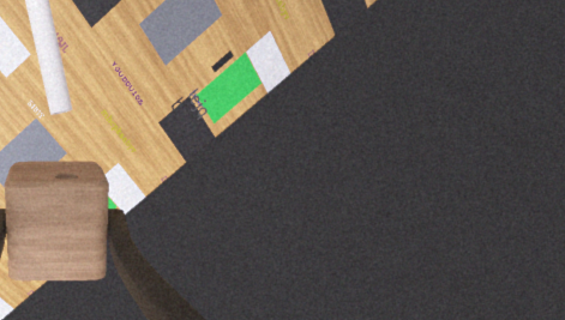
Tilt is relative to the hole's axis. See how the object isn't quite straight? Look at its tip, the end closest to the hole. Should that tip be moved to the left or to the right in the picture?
Left
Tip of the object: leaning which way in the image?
Right
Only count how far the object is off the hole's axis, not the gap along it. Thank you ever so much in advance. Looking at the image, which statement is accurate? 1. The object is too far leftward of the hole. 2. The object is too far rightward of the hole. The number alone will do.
1
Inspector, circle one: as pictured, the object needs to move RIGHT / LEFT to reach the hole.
Right
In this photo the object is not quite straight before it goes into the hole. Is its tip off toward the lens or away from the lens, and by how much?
Toward the lens, 11°
